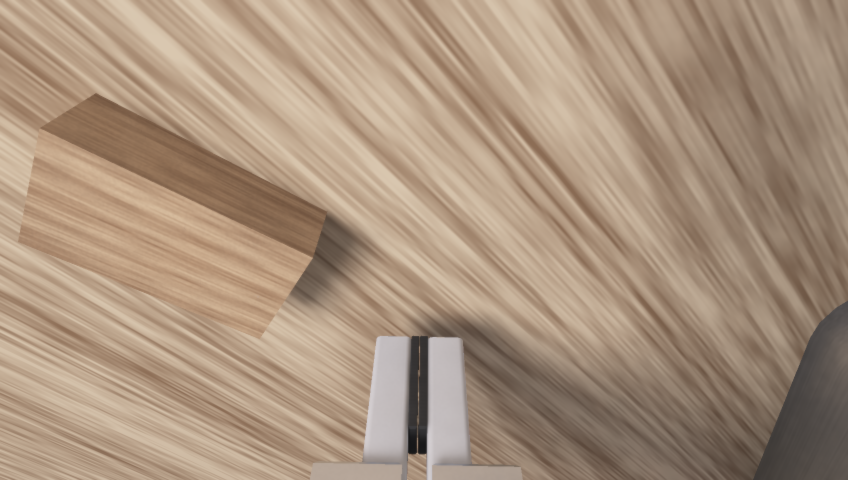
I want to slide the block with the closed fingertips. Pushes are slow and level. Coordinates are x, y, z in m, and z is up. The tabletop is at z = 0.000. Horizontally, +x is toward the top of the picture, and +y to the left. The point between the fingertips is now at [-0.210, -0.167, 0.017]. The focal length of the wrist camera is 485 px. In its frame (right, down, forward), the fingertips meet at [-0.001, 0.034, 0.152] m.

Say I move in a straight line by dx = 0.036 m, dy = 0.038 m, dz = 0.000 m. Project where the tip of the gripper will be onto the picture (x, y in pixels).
[277, 257]

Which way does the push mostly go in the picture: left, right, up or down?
left

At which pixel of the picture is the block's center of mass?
[184, 225]

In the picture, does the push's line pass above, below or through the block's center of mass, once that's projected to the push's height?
Above it

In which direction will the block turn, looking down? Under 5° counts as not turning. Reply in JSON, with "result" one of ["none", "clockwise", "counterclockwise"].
{"result": "counterclockwise"}

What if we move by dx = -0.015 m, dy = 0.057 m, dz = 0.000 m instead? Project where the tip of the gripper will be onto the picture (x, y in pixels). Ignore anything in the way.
[247, 378]

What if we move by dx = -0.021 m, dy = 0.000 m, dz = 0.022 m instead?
[418, 452]

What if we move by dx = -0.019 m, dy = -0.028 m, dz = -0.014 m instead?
[497, 354]
